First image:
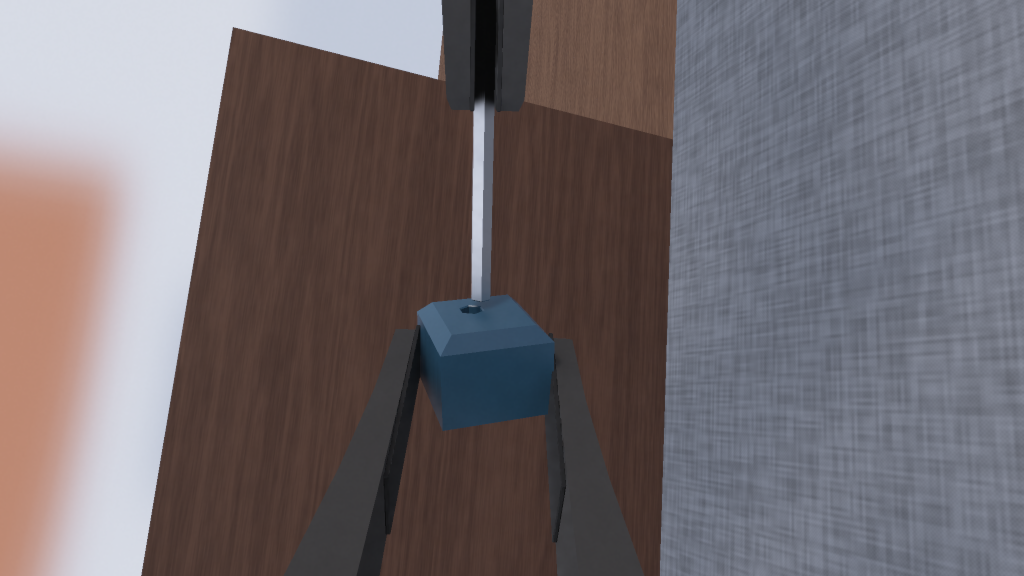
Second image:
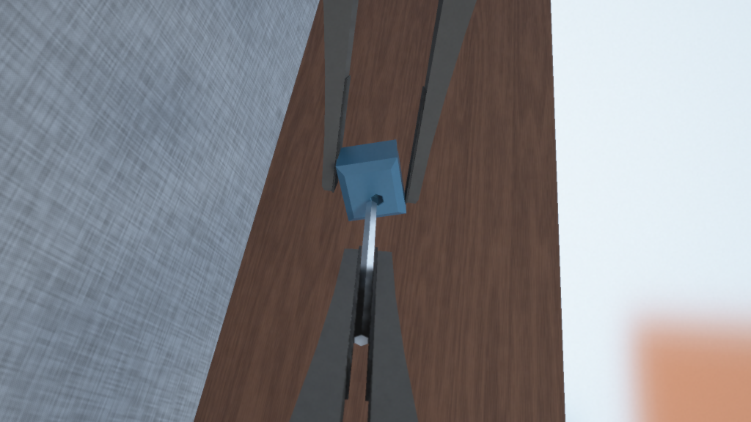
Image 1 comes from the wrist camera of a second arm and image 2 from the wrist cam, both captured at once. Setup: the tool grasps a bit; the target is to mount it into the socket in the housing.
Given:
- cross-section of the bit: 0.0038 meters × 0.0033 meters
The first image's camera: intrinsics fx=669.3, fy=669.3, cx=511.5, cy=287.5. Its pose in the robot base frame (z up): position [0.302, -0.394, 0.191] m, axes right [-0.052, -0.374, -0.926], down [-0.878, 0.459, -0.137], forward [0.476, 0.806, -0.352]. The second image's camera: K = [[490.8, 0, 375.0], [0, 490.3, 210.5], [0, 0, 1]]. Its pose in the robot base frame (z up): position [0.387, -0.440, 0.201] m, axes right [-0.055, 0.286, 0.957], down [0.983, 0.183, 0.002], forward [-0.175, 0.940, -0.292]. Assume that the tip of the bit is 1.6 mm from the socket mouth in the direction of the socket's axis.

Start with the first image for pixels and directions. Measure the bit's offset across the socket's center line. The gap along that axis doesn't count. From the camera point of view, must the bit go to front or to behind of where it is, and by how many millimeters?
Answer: To front, 1.2 mm
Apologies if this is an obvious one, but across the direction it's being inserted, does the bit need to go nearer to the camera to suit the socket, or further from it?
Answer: nearer
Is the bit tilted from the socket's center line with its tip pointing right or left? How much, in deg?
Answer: 1° left
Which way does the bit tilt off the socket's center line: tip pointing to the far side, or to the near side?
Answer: Far side
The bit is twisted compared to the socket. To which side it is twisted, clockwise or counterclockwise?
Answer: Clockwise
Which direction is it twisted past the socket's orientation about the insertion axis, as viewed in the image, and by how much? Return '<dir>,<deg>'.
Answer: clockwise,11
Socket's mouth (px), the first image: (471, 309)
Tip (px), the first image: (480, 298)
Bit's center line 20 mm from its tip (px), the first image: (482, 188)
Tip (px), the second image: (371, 205)
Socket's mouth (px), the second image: (377, 200)
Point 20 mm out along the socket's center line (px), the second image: (376, 236)
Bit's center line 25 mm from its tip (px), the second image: (368, 250)
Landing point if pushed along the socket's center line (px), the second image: (371, 202)
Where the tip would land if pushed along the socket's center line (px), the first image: (480, 306)
